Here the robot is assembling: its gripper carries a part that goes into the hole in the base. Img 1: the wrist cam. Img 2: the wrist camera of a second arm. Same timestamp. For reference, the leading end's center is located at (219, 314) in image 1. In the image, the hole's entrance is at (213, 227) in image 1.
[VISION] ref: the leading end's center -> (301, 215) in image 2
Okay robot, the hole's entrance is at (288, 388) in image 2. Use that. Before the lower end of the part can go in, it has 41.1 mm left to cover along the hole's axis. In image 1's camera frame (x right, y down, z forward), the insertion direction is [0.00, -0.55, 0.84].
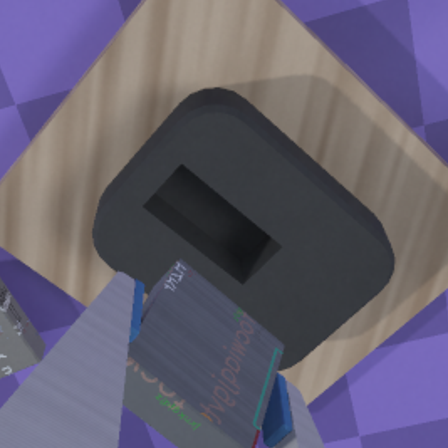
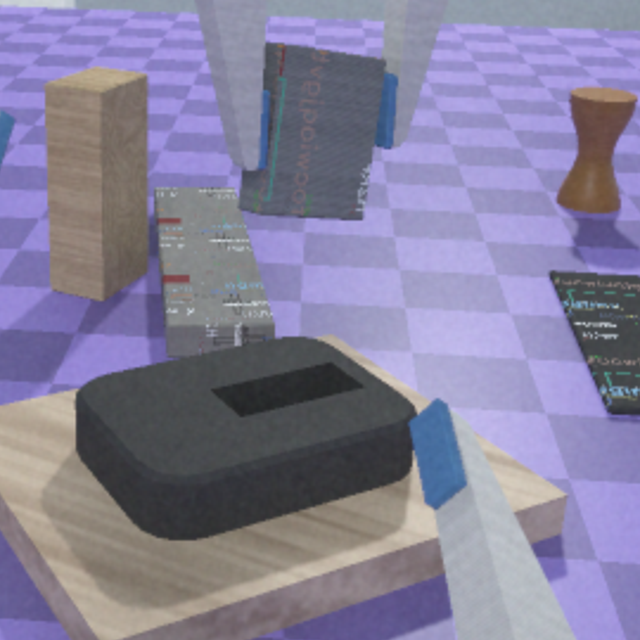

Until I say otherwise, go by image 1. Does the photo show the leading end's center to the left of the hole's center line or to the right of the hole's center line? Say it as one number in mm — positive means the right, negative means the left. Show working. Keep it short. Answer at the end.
Leading end at (219, 314), hole at (213, 227)
Gap along the axis ≈ 41.1 mm
Pushed straight in, it lands at (215, 223)
Its miss has a component of 2.4 px to the right
Scale that way ≈ 4.2 px/mm
Offset = 2.4 / 4.2 = 0.6 mm
So: 0.6
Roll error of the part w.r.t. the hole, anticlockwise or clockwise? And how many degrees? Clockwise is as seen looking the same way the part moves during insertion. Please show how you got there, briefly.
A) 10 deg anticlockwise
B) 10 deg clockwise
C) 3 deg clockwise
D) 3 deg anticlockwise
Across its leading end, its midline runs from (167, 271) to (270, 356)
Matched to the hole, that would run from (169, 269) to (268, 358)
So it's rolled about 3° anticlockwise
So: D
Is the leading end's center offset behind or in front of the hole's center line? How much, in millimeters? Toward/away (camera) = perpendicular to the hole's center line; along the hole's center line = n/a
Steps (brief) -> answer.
Image 1: leading end at (219, 314), hole at (213, 227)
Image 2: leading end at (301, 215), hole at (288, 388)
Let g be the gap along the axis, d the offset away from image 1's camera, and s the offset to the right in image 1
s ≈ 0.6 mm
In image 1 it looks 17.0 mm out along the axis: 0.43 g + 0.9 d = 17.0
In image 2 it looks 36.2 mm out along the axis: 0.89 g + 0.1 d - 0.44 s = 36.2
Solving: g = 41.1 mm, d = -0.7 mm
So: 0.7 mm in front
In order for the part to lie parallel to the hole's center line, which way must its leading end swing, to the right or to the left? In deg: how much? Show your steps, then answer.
Leading end at (219, 314)
30 mm back along its center line: (180, 404)
If it were straight, that would be at (224, 410)
The difference has a component of 43.3 px to the left
At about 6.07 px/mm, that's 43.3 / 6.07 = 7.1 mm
Its rear end leans asin(7.1 / 30) = 14° that way, so its leading end points to the right
So: 14 deg left
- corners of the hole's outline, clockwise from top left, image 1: (181, 163), (282, 246), (242, 285), (142, 206)
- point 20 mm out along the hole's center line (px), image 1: (215, 267)
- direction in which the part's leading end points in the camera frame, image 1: [0.24, -0.52, 0.82]
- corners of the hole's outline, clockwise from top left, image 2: (209, 389), (331, 362), (366, 387), (241, 417)
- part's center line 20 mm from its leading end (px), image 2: (314, 119)
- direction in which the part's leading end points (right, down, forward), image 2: [-0.13, 0.98, 0.16]
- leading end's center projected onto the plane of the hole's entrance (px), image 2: (291, 390)
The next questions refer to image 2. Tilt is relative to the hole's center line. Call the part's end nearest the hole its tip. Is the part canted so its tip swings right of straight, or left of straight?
Left
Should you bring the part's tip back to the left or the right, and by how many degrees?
The right, 5°
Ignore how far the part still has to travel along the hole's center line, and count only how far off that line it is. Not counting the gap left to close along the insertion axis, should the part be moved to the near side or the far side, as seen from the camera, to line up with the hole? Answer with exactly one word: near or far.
far
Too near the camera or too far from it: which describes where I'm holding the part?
Too near the camera.
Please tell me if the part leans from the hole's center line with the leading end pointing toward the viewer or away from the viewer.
toward
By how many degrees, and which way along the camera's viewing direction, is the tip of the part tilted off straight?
13° toward the camera
